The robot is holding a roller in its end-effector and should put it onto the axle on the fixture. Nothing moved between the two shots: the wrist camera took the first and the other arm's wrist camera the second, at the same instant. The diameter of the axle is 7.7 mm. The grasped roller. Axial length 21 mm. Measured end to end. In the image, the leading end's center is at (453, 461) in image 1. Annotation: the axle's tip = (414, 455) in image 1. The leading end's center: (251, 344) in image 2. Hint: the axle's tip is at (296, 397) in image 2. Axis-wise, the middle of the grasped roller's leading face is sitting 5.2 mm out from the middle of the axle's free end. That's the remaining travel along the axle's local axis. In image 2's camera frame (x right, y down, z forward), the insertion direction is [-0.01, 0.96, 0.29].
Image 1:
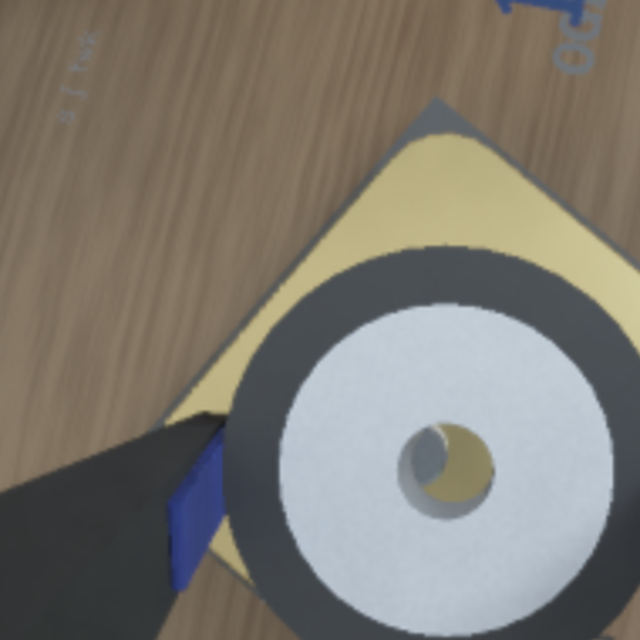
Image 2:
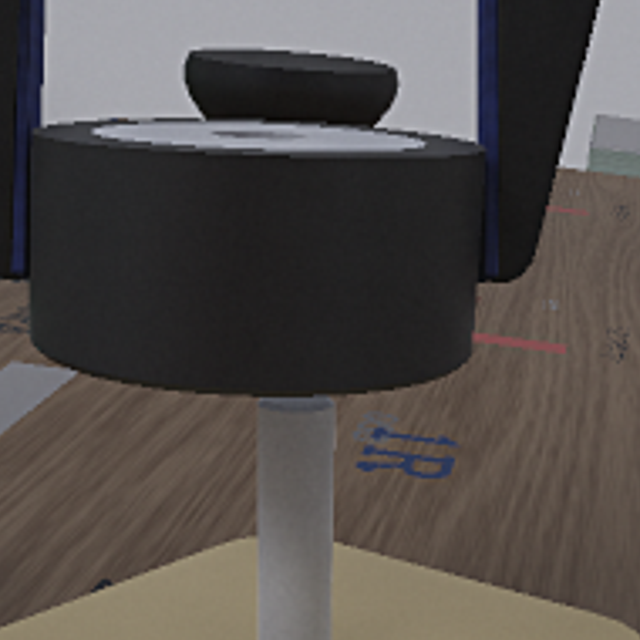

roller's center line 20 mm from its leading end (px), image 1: (445, 471)
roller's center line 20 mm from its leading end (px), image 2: (259, 140)
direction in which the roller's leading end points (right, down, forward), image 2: [-0.05, 0.96, 0.29]
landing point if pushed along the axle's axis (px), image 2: (251, 396)
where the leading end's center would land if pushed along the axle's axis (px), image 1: (452, 459)

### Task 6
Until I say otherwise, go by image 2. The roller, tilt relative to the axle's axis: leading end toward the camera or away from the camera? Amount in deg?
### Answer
0°

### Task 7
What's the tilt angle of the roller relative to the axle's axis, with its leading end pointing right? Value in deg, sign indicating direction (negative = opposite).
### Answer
-2

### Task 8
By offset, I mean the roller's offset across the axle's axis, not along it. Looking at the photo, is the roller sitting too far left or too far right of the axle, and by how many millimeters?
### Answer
Too far left, 4 mm
